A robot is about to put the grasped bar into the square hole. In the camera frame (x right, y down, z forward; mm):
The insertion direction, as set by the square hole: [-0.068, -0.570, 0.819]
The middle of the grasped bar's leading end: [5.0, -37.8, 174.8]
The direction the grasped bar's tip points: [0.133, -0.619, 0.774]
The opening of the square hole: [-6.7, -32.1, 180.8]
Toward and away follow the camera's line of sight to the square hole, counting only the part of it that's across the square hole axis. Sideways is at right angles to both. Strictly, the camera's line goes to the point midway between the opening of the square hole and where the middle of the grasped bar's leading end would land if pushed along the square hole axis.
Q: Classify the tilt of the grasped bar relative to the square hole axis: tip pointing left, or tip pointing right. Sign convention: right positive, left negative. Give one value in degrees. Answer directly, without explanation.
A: +12

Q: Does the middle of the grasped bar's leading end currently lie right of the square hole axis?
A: Yes

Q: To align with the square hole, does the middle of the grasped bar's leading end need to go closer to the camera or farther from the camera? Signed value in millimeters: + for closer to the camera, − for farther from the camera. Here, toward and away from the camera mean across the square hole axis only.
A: -6

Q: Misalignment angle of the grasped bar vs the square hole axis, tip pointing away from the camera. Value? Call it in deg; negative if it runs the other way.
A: -2
